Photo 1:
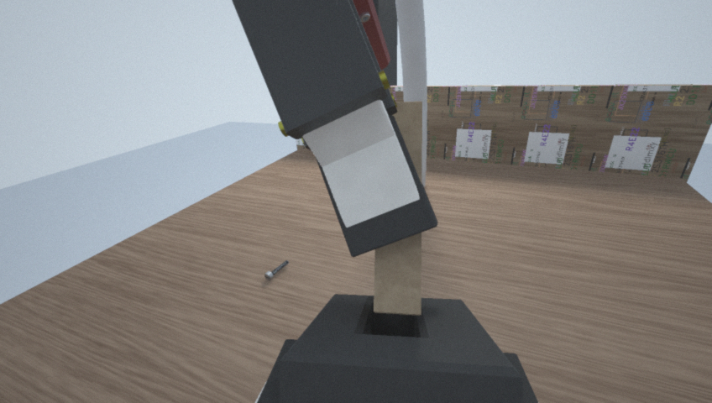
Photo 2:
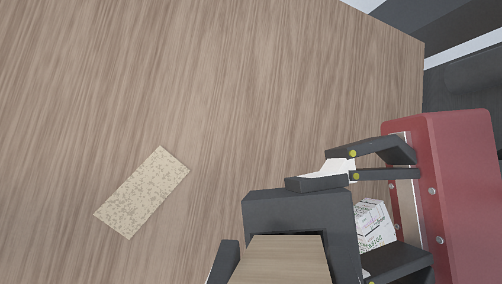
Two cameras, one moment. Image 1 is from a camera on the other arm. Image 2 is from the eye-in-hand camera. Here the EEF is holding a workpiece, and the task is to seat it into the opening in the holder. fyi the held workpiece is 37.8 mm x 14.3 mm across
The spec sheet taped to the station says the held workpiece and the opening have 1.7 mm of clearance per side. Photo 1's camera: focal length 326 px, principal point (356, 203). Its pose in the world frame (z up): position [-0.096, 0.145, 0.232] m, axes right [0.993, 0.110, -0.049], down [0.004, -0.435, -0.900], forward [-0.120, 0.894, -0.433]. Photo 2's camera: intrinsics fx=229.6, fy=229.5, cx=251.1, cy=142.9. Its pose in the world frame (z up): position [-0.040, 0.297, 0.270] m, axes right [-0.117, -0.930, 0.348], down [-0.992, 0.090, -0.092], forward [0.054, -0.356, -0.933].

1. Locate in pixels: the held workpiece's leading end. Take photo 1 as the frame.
(399, 302)

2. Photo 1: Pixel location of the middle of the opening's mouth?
(392, 313)

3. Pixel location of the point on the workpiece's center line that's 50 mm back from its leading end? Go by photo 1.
(401, 167)

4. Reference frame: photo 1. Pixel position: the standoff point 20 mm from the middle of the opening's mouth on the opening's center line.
(392, 256)

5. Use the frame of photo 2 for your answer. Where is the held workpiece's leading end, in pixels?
(287, 247)

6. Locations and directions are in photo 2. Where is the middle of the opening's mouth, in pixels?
(289, 249)

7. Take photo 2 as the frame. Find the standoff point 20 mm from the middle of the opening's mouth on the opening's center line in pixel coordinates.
(290, 265)

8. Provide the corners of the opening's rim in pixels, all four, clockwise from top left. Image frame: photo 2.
(253, 236), (323, 231), (327, 262), (256, 266)

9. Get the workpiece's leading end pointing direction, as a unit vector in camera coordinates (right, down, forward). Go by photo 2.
[0.21, 0.04, 0.98]

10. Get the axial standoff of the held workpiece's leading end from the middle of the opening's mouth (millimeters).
3.5 mm

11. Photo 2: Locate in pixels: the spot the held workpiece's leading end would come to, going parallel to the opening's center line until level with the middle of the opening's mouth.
(287, 245)

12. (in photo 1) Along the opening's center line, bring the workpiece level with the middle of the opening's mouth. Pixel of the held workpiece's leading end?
(399, 312)

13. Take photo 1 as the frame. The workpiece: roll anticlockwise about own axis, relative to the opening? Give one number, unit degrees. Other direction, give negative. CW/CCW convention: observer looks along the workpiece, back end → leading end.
-2.4

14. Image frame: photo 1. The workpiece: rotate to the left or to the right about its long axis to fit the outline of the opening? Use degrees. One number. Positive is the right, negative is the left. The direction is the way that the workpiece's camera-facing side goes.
2.4

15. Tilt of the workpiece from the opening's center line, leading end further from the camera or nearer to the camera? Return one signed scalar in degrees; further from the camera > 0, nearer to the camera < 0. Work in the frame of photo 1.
-4.1

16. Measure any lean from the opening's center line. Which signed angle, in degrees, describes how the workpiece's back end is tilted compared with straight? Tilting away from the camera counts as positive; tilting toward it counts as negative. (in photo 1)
+4.1°

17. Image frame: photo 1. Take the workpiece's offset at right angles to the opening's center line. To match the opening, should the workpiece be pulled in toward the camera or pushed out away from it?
Pulled in

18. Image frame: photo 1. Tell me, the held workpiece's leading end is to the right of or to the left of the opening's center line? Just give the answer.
right

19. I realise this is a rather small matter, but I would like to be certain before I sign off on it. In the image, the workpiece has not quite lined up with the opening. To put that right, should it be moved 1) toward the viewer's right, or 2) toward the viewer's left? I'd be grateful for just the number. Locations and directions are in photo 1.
2

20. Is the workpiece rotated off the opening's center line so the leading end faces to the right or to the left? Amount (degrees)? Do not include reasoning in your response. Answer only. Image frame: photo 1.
left, 0.3°

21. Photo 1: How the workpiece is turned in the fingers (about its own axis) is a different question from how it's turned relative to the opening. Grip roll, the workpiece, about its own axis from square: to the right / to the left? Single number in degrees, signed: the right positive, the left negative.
4.6

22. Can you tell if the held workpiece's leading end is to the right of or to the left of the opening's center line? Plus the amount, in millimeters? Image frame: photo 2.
left, 1.1 mm
